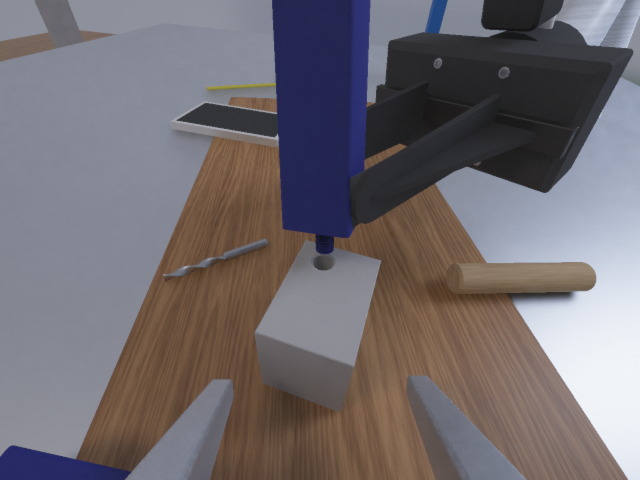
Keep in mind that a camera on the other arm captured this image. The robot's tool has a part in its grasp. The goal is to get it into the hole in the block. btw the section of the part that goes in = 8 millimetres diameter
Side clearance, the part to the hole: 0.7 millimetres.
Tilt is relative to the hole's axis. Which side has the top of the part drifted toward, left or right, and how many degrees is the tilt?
Left, 5°
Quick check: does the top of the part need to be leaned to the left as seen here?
No.
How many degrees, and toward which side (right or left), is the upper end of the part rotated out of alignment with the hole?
5° to the left
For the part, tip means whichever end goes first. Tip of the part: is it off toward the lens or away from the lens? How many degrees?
Toward the lens, 14°
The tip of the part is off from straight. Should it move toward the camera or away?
away
